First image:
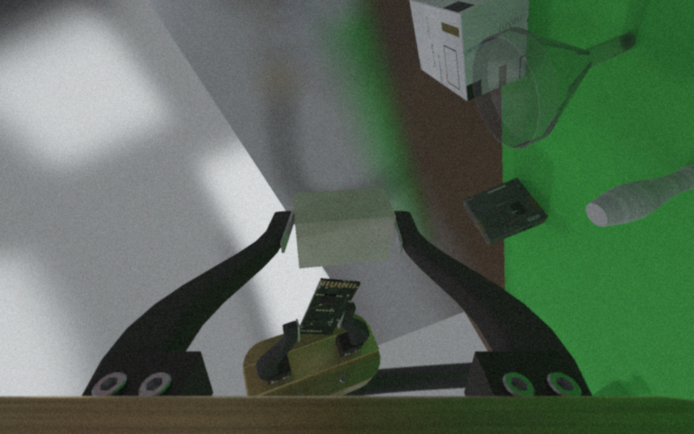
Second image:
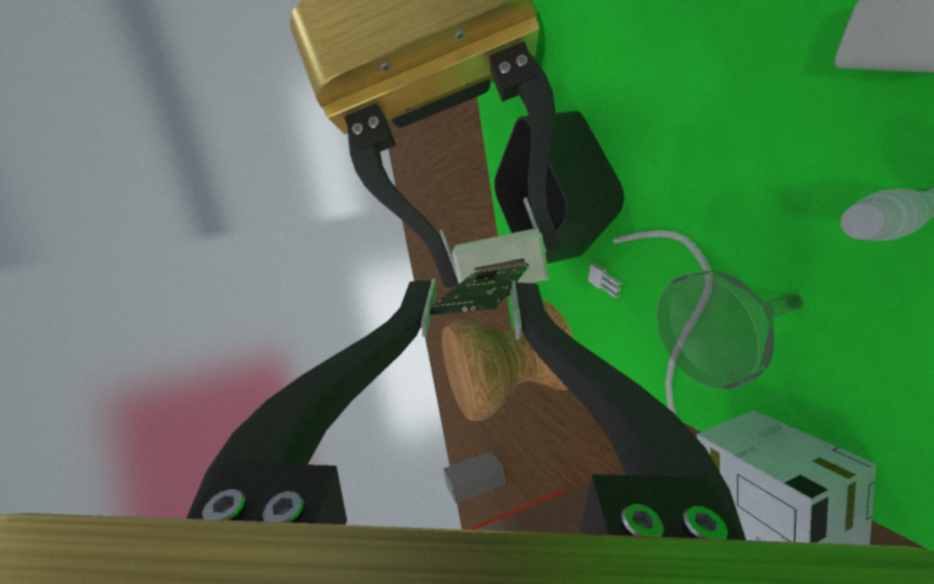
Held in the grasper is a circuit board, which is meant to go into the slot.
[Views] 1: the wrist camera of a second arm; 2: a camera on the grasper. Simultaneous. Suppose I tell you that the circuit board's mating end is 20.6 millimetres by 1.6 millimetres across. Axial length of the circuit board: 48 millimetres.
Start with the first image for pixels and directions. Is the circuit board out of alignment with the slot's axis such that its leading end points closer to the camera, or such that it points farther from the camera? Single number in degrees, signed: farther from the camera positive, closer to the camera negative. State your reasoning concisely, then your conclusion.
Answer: Leading end at [341, 280]
30 mm back along its center line: [323, 315]
If it were straight, that would be at [339, 315]
The difference has a component of 2.0 px closer to the camera
At about 1.62 px/mm, that's 2.0 / 1.62 = 1.2 mm
Its tail end leans asin(1.2 / 30) = 2° that way, so its leading end points farther from the camera
Answer: 2
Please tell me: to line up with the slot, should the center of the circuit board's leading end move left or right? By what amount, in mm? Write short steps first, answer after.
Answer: Leading end at [341, 280], slot at [340, 251]
Gap along the axis ≈ 18.3 mm
Pushed straight in, it lands at [342, 254]
Its miss has a component of 1.8 px right
Scale that way ≈ 2.21 px/mm
Offset = 1.8 / 2.21 = 0.8 mm
Answer: 0.8 mm left
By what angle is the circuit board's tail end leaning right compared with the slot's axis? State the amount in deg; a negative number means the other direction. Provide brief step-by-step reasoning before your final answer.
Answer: Leading end at [341, 280]
30 mm back along its center line: [323, 315]
If it were straight, that would be at [339, 315]
The difference has a component of 16.2 px left
At about 1.83 px/mm, that's 16.2 / 1.83 = 8.9 mm
Its tail end leans asin(8.9 / 30) = 17° that way, so its leading end points right
Answer: -17
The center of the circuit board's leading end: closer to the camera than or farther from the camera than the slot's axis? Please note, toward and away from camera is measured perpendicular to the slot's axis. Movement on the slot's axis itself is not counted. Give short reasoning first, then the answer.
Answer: Leading end at [341, 280], slot at [340, 251]
Gap along the axis ≈ 18.3 mm
Pushed straight in, it lands at [342, 254]
Its miss has a component of 3.2 px closer to the camera
Scale that way ≈ 1.61 px/mm
Offset = 3.2 / 1.61 = 2.0 mm
Answer: closer
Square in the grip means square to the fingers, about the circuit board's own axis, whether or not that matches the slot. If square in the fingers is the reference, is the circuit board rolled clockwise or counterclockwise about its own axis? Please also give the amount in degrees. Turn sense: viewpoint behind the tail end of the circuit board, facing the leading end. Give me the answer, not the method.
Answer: 13° counterclockwise
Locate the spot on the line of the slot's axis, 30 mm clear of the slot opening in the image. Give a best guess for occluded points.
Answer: [339, 291]
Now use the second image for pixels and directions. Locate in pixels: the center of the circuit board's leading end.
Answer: [502, 268]
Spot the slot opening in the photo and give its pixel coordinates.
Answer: [500, 265]
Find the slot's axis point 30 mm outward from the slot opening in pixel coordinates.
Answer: [503, 280]
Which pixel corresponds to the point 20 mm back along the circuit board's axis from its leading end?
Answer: [487, 282]
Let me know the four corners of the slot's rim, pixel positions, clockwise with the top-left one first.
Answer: [474, 267], [524, 257], [525, 263], [475, 273]
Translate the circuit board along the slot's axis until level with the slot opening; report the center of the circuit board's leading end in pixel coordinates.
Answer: [500, 260]
